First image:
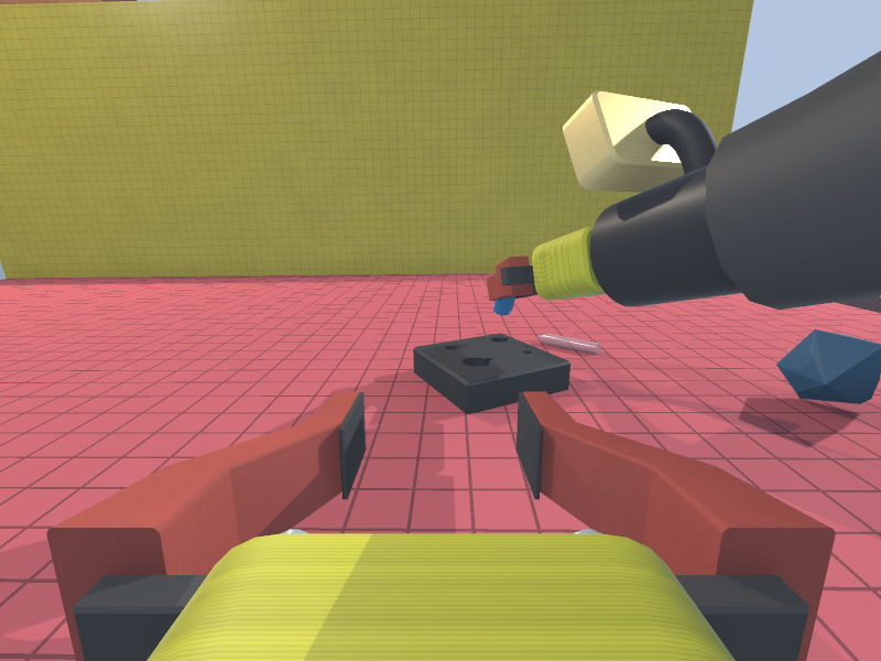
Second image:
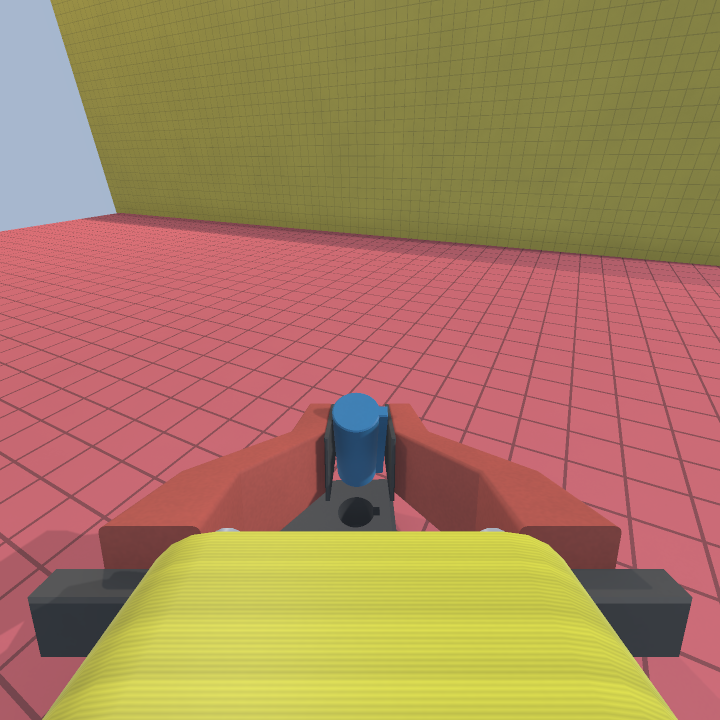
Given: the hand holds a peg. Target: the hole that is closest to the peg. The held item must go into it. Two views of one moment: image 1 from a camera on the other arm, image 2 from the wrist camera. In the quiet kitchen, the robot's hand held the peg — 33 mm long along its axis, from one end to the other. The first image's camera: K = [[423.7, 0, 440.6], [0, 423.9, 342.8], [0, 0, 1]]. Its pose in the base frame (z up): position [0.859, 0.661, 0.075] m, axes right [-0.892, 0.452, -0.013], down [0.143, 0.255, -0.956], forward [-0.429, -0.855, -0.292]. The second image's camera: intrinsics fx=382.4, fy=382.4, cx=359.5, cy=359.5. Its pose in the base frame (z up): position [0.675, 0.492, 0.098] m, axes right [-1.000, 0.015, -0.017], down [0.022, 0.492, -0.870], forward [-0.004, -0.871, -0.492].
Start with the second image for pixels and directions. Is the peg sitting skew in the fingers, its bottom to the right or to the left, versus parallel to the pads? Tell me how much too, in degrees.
0°

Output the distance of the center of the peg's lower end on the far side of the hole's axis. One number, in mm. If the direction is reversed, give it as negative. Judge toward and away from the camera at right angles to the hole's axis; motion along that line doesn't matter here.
-1.2

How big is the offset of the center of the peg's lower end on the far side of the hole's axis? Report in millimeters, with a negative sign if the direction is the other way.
-1.2

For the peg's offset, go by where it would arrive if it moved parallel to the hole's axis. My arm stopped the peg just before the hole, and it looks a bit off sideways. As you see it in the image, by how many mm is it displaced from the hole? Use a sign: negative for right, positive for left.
-0.7 mm

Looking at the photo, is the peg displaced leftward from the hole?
No

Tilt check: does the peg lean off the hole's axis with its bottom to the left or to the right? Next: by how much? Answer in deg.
0°

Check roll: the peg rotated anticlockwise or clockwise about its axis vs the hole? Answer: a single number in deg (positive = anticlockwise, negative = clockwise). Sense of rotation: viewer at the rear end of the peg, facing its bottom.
-1

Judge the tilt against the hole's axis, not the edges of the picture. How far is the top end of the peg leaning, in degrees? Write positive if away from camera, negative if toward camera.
-18°

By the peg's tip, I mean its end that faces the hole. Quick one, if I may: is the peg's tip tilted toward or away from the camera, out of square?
Away
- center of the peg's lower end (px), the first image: (501, 311)
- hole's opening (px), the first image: (498, 339)
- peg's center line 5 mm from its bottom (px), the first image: (502, 305)
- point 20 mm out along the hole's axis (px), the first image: (499, 314)
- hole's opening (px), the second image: (356, 511)
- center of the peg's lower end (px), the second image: (356, 468)
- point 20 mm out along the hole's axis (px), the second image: (354, 471)
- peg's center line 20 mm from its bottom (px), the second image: (356, 437)
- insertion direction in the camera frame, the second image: [0.02, 0.87, 0.49]
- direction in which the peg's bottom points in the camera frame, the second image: [0.00, 0.67, 0.74]
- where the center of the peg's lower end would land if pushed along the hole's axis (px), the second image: (358, 514)
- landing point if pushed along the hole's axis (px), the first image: (500, 339)

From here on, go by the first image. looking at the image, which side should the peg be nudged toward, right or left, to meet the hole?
left

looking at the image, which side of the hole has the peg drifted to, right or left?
right
